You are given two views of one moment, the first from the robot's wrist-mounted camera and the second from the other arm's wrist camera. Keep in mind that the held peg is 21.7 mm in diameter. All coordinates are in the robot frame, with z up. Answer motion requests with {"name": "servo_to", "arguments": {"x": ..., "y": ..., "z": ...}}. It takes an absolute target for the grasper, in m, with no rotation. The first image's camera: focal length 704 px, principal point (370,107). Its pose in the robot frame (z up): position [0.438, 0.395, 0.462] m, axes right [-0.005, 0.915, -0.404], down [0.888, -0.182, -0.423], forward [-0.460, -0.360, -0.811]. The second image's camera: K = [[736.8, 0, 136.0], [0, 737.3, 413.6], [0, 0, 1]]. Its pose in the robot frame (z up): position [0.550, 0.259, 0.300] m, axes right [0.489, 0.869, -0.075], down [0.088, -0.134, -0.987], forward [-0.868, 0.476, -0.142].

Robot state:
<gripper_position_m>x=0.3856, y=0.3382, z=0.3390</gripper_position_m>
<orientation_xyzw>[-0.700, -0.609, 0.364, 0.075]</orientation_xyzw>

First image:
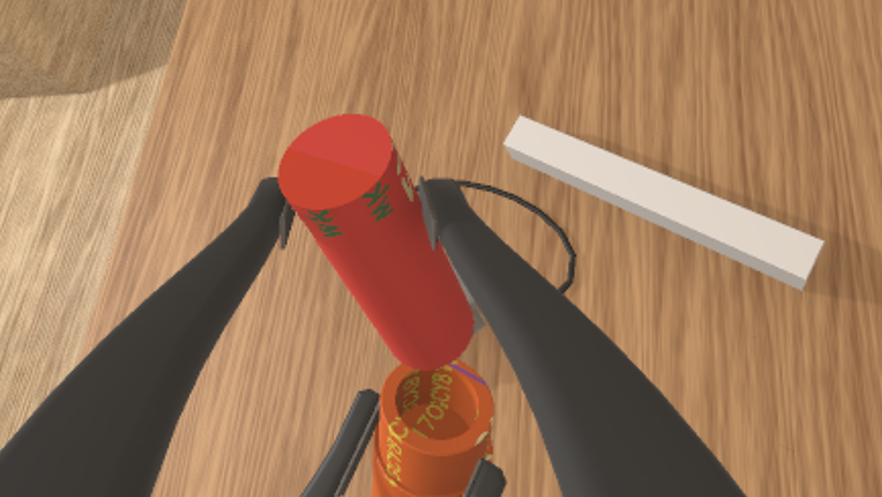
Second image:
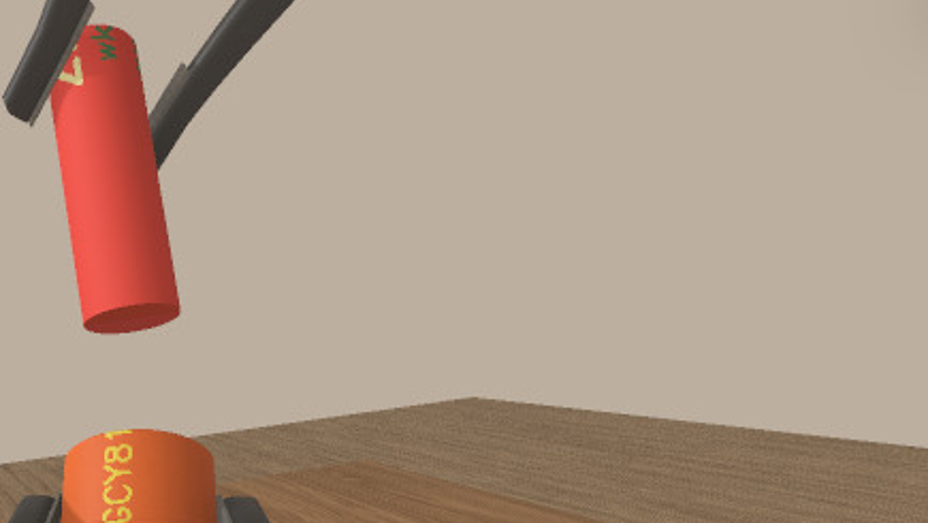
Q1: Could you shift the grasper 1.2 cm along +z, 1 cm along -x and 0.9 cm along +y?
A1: {"name": "servo_to", "arguments": {"x": 0.3756, "y": 0.3472, "z": 0.3510}}
